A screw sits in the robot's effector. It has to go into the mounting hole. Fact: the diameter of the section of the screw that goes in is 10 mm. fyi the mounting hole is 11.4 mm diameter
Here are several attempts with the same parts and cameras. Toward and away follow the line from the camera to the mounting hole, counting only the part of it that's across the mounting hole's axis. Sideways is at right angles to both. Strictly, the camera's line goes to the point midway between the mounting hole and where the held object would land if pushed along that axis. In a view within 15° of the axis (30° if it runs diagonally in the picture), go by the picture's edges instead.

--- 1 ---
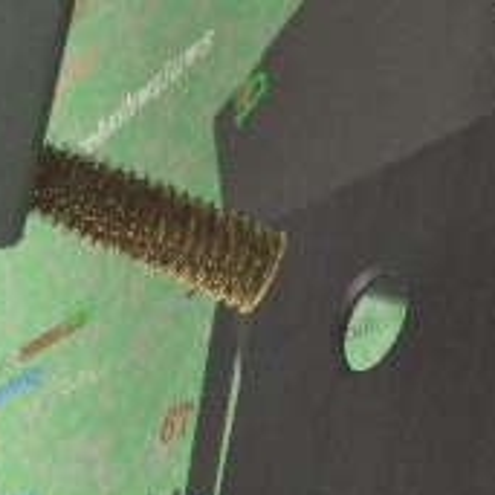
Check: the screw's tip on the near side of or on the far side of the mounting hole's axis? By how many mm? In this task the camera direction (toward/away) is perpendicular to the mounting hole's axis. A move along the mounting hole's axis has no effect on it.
Far side, 3.8 mm
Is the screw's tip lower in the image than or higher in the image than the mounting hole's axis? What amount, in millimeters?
Higher, 1.5 mm
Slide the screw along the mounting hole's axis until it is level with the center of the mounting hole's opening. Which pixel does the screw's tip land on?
(354, 301)

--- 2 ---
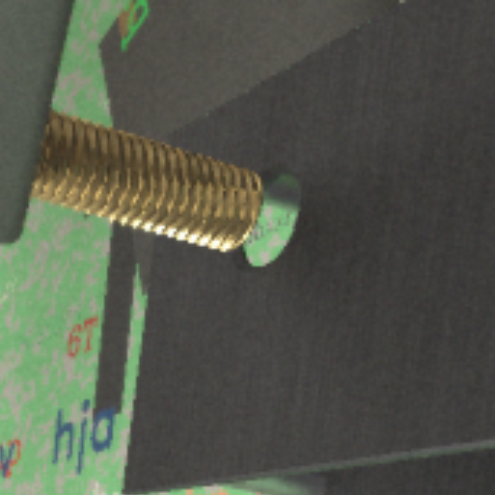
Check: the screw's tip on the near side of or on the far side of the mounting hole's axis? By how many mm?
0.0 mm
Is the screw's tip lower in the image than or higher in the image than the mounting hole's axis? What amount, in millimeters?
0.0 mm
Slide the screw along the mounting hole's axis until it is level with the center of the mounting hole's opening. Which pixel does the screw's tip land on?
(263, 219)

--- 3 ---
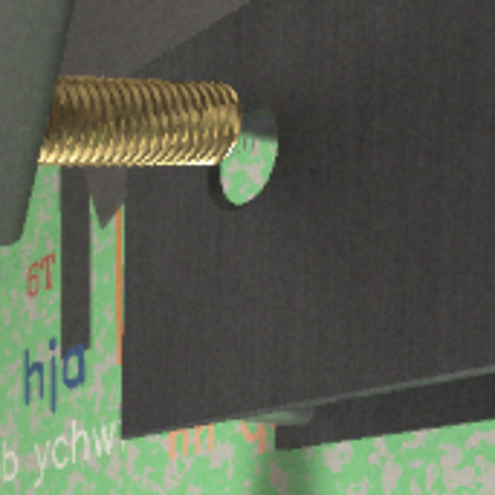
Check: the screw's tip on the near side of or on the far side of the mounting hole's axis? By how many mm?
Far side, 3.2 mm
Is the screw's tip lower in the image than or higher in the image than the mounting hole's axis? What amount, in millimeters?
Higher, 3.2 mm
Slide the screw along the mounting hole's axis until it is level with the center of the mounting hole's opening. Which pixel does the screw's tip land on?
(232, 127)
